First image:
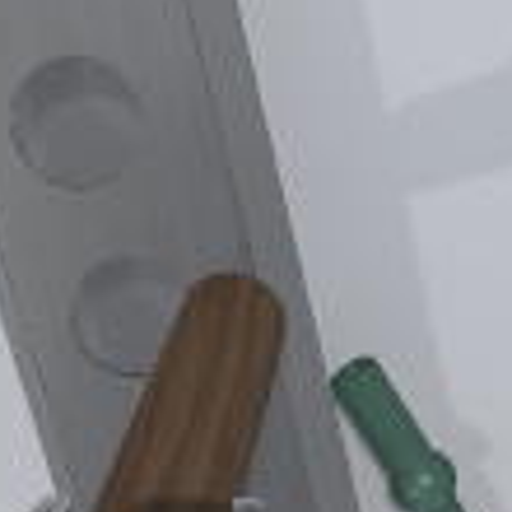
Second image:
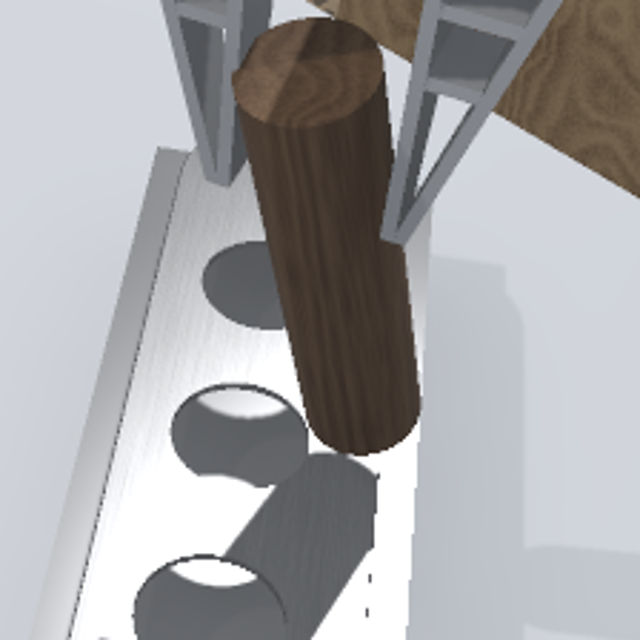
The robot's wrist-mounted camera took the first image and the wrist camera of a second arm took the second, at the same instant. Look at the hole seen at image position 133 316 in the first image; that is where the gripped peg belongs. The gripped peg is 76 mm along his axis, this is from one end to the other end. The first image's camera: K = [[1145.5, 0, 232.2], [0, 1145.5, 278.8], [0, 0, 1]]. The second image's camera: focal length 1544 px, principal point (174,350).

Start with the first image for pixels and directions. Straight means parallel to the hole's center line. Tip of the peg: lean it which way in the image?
Left
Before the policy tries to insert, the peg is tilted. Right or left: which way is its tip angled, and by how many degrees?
Right, 8 degrees
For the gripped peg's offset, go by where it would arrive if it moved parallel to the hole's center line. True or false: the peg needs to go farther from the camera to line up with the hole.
True
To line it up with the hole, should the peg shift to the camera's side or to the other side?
the other side
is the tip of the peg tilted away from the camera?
no
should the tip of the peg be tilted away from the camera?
yes
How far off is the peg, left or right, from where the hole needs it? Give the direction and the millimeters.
18.1 mm right
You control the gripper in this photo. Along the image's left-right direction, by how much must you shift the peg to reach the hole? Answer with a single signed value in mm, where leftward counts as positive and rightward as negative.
+18.1 mm
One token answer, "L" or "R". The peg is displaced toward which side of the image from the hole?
R
